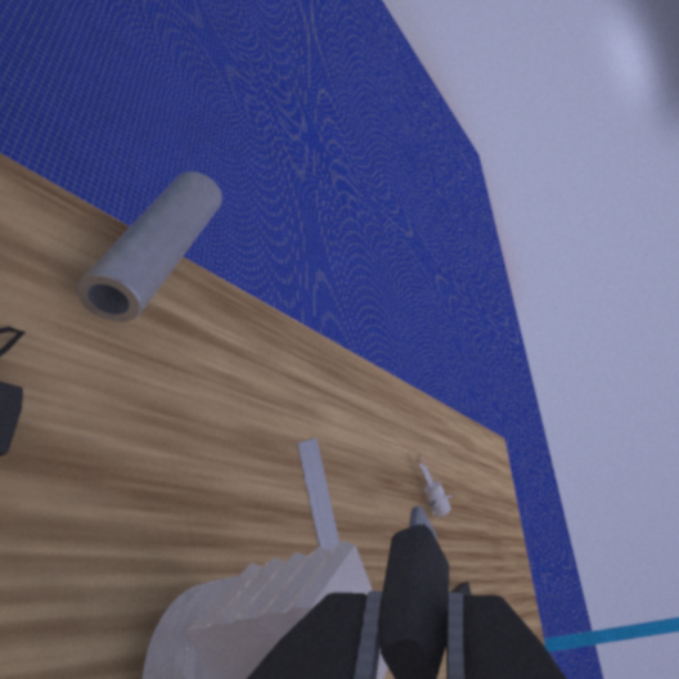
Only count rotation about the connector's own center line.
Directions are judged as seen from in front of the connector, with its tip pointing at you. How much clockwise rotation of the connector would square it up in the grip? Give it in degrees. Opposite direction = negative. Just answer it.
-25.6
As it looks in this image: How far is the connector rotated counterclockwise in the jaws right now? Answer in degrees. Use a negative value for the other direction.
25.6
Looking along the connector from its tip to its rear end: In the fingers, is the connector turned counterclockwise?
No
